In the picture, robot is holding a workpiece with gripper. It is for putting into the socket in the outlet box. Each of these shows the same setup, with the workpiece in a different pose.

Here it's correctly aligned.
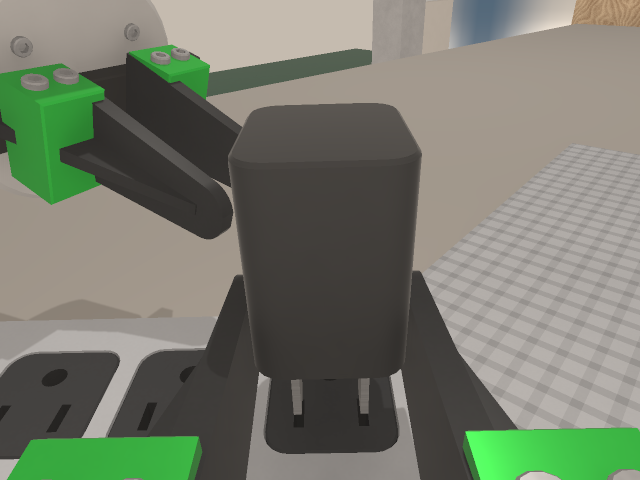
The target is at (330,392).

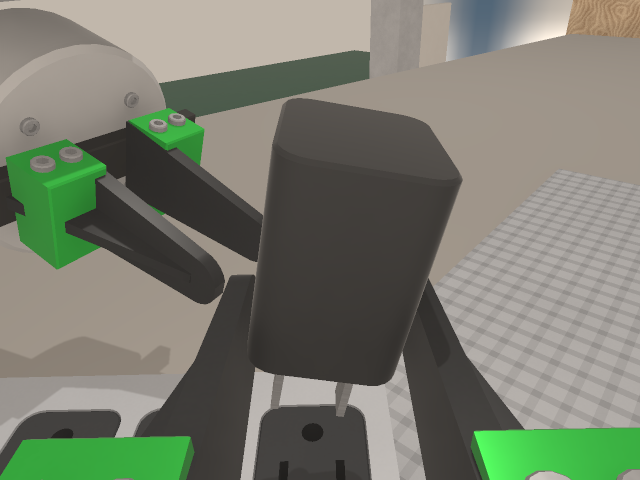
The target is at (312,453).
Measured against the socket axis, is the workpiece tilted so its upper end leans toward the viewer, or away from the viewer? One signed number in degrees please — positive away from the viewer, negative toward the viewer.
-2
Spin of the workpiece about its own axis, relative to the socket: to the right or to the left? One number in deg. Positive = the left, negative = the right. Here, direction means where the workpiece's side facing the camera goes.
0
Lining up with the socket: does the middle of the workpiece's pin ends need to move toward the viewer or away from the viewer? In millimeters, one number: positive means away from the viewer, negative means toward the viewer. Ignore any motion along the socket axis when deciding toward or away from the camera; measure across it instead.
-0.2

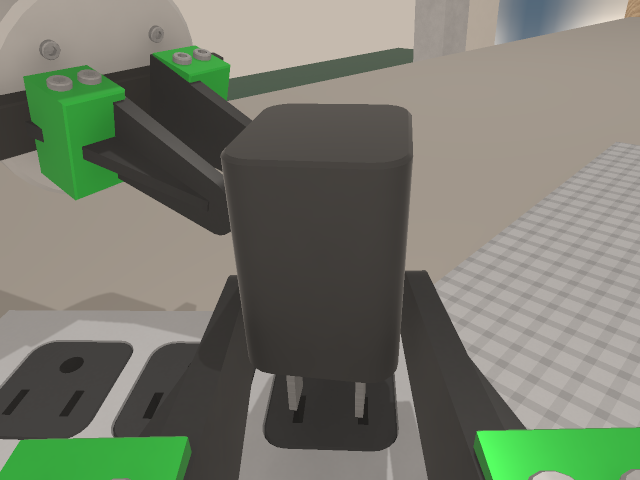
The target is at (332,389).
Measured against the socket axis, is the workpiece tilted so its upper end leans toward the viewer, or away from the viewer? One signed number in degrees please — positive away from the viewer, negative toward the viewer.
0
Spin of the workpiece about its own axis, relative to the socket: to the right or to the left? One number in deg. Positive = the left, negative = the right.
4
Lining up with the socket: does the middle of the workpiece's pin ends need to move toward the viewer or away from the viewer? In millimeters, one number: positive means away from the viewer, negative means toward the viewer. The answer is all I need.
0.1

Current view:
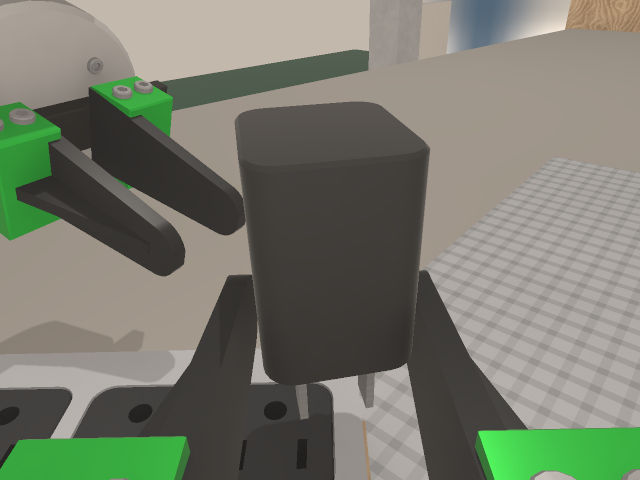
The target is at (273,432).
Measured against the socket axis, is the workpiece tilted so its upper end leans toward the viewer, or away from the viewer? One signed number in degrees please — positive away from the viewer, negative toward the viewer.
0
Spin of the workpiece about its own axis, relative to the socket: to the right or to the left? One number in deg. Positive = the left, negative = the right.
-10
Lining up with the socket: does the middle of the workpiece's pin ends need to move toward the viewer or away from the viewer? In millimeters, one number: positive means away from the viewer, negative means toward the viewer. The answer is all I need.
-1.5
